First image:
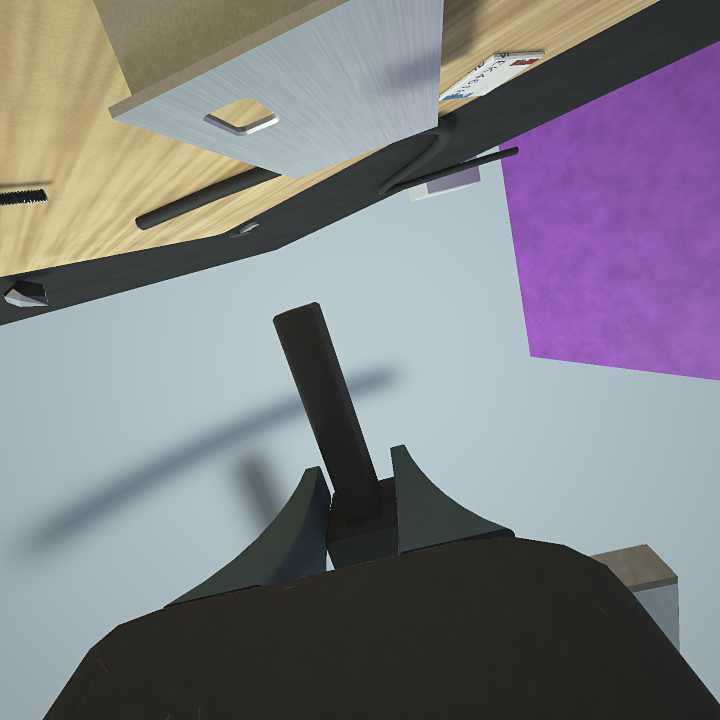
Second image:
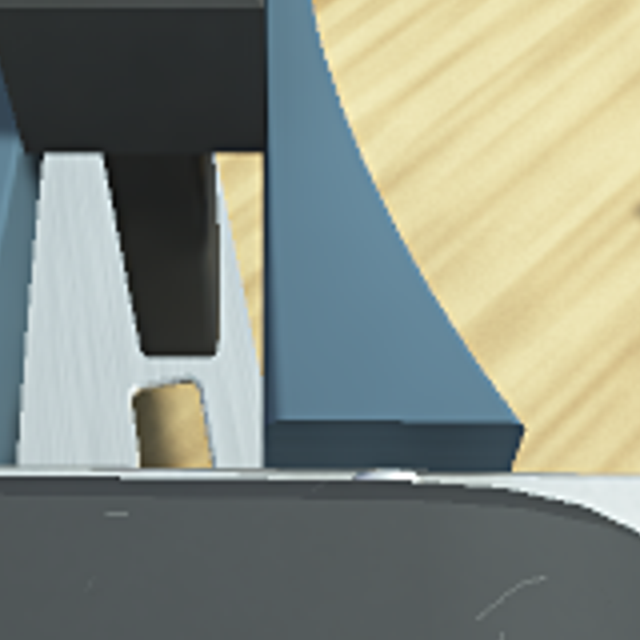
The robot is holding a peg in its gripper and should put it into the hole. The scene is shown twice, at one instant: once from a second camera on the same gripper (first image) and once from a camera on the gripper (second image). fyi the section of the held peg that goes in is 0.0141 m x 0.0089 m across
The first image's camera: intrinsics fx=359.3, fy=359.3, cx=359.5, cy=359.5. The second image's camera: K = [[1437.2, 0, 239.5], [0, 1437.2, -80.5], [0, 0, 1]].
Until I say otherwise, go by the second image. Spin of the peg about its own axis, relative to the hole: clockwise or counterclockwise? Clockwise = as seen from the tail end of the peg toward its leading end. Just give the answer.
clockwise
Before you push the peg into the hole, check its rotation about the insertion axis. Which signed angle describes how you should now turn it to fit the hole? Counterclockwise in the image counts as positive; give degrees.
+11.2°
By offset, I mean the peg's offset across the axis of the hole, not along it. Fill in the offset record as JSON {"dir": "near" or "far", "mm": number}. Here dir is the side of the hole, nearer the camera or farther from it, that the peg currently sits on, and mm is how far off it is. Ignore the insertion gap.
{"dir": "near", "mm": 0.6}
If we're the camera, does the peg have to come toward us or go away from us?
away from us
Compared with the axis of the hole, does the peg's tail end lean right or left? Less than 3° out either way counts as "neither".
neither
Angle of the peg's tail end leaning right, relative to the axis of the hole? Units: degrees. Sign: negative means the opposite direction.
-1.7
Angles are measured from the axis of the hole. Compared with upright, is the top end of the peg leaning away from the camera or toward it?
toward
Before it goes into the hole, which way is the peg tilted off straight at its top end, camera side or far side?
Camera side
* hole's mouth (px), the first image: x=244, y=119
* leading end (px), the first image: x=296, y=308
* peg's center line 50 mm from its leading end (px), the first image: x=361, y=496
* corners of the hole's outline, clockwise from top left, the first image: x=202, y=118, x=247, y=97, x=279, y=119, x=241, y=136
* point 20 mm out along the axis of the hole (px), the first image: x=279, y=223
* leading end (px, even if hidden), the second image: x=181, y=301
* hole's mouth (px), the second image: x=171, y=432
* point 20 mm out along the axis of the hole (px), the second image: x=166, y=366
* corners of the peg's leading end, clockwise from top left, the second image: x=152, y=250, x=214, y=250, x=212, y=354, x=146, y=354
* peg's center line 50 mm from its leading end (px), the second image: x=152, y=71
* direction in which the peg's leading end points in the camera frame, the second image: [0.02, 0.61, 0.79]
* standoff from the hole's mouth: 3.80 cm
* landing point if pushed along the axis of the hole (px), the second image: x=188, y=435
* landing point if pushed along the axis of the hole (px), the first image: x=232, y=122
